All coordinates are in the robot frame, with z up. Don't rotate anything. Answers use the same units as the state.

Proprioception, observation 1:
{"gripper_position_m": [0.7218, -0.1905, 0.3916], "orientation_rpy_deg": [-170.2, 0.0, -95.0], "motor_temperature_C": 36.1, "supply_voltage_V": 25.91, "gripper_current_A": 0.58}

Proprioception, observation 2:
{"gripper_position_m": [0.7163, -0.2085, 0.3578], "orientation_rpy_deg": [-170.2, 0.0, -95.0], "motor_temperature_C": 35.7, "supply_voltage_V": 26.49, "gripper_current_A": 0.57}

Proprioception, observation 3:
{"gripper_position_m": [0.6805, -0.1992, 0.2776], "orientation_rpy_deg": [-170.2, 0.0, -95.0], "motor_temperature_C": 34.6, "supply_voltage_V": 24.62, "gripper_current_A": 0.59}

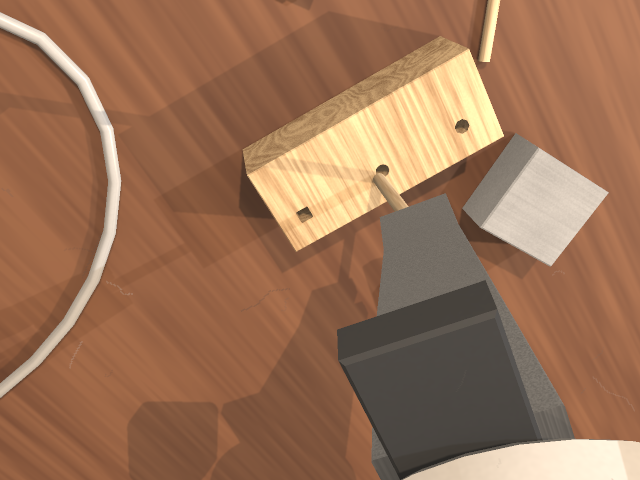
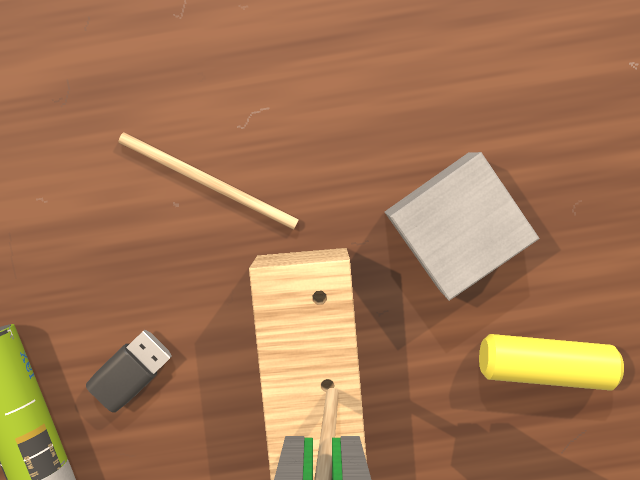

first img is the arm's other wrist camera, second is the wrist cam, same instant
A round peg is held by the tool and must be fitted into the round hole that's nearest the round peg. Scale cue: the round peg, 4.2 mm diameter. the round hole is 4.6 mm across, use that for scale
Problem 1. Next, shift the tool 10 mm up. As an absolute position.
[0.6805, -0.1992, 0.2876]

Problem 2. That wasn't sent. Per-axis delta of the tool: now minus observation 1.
[-0.0413, -0.0087, -0.1140]
